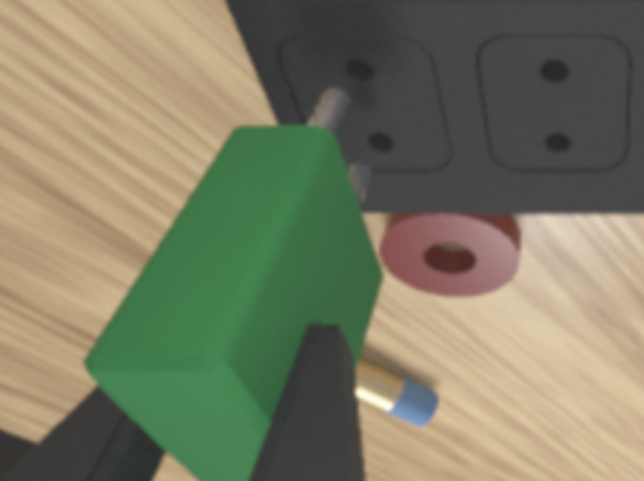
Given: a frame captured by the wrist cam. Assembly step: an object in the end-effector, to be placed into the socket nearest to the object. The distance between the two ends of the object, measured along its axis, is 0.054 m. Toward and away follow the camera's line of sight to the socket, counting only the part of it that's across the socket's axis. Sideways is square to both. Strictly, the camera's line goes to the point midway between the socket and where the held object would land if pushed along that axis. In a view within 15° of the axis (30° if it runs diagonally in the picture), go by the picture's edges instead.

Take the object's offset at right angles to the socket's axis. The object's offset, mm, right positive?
-1.6 mm
